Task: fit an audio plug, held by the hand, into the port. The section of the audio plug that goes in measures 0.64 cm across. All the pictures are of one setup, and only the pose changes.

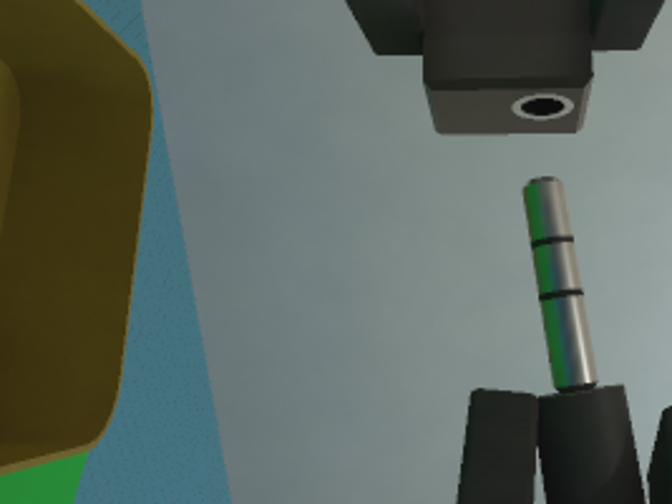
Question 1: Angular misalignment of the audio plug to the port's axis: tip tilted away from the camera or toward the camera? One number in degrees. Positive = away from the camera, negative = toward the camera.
-6
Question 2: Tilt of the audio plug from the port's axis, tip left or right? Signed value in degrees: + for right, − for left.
-7
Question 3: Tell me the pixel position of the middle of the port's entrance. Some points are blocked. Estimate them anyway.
(542, 106)

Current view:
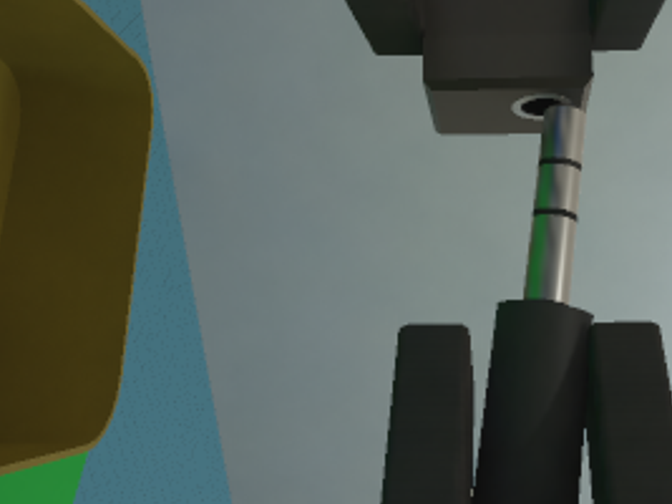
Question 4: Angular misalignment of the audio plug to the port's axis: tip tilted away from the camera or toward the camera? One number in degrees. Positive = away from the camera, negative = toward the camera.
+1
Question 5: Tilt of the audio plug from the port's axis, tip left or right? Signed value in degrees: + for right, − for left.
+8
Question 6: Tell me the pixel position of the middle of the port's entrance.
(542, 106)

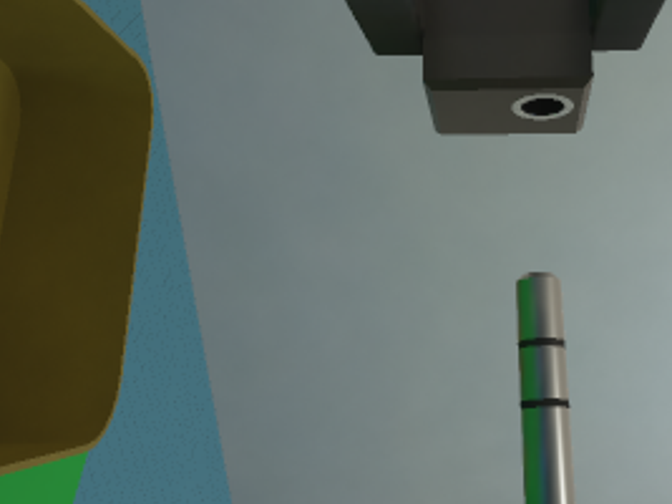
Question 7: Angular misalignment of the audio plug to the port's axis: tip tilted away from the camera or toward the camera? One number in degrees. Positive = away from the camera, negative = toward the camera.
+2
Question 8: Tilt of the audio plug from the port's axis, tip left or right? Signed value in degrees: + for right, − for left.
-1
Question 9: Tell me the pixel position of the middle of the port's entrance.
(542, 106)

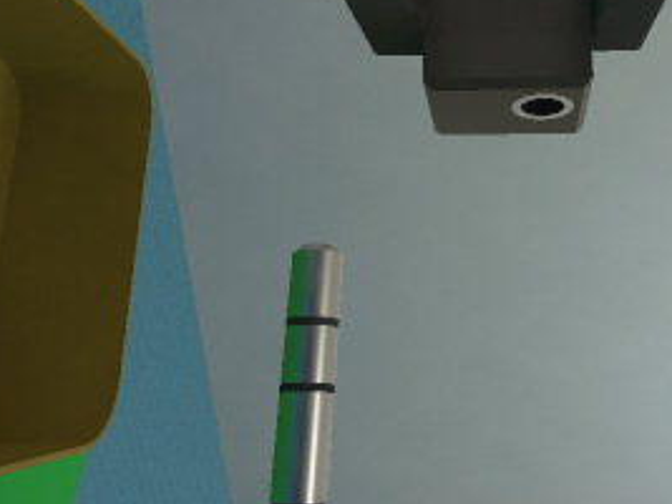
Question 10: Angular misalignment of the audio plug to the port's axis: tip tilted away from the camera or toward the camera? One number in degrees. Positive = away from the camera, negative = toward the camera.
0
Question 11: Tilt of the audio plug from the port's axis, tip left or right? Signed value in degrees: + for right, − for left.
0
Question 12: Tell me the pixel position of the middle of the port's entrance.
(542, 106)

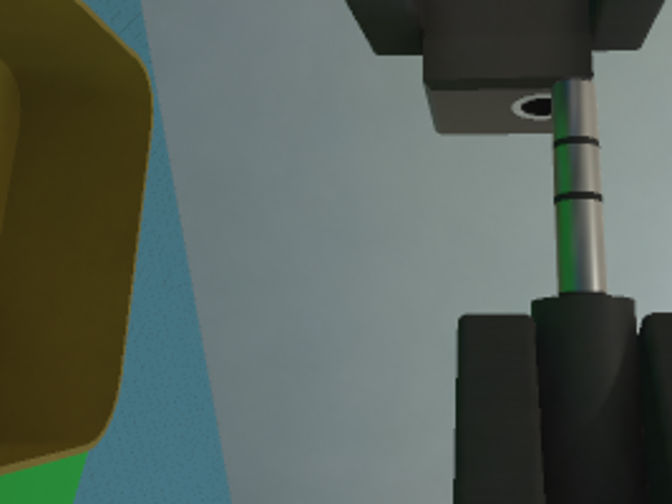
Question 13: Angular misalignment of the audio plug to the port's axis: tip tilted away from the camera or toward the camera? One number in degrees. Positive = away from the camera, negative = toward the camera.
-3
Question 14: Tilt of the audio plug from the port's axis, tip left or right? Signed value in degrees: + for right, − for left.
+1
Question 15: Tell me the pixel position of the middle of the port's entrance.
(542, 106)

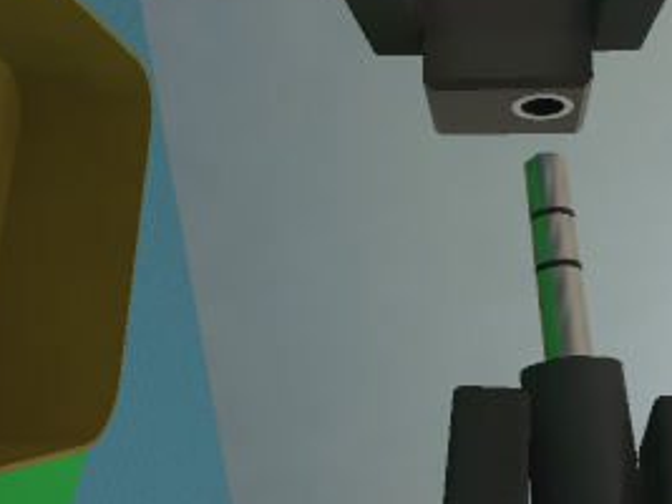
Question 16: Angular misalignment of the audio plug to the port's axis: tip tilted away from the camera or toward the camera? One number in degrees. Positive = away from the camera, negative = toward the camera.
+7
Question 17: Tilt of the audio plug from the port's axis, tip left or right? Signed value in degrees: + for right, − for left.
-4
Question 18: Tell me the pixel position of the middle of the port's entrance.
(542, 106)

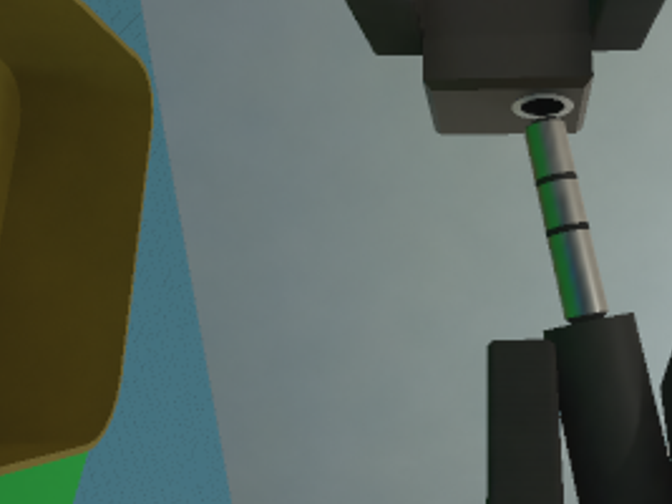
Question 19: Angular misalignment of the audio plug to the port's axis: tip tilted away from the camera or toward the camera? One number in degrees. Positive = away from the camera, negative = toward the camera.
-7
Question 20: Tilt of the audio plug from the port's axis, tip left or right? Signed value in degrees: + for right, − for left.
-10
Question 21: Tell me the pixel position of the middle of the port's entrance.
(542, 106)

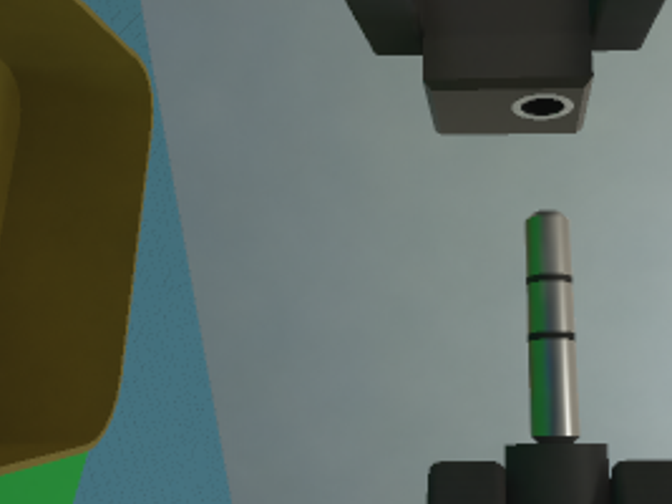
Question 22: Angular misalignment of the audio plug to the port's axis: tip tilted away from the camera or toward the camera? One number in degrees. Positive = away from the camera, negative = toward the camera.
0
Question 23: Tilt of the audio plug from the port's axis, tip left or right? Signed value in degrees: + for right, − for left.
0
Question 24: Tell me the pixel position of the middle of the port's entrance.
(542, 106)
